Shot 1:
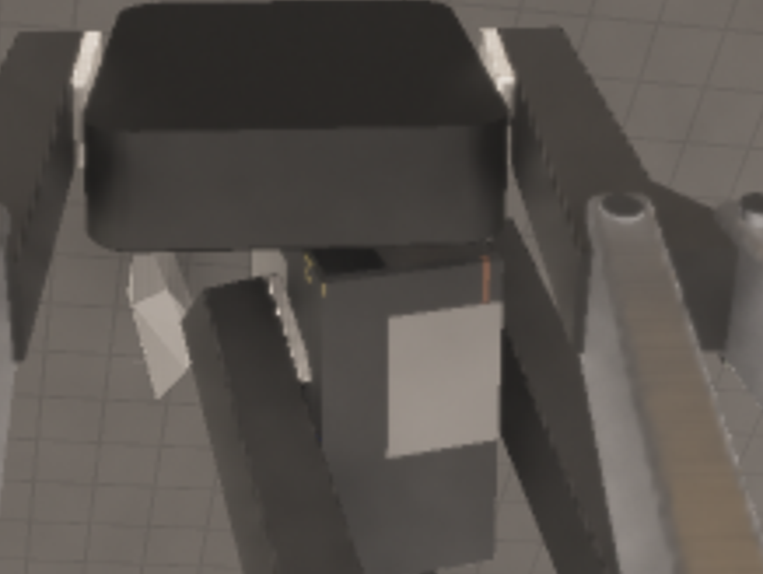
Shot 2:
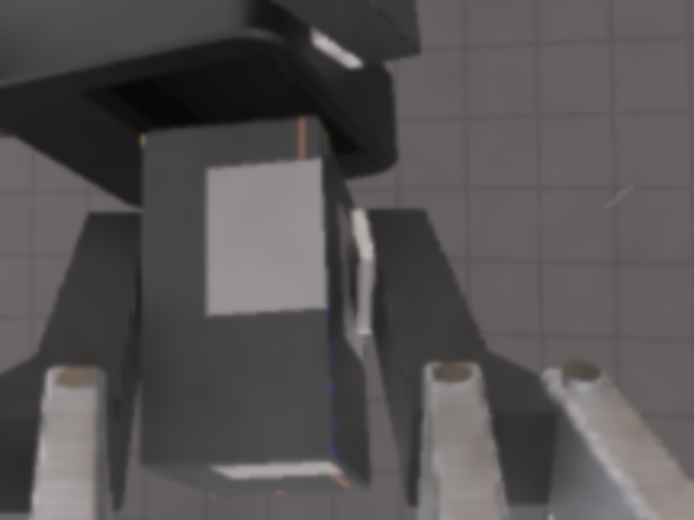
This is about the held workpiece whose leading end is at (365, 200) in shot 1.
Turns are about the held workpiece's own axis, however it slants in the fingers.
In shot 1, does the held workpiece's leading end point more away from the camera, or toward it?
Toward
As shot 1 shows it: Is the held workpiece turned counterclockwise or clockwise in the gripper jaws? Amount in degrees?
Clockwise, 12.0°
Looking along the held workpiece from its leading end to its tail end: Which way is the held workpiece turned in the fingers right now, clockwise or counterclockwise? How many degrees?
Clockwise, 12.0°
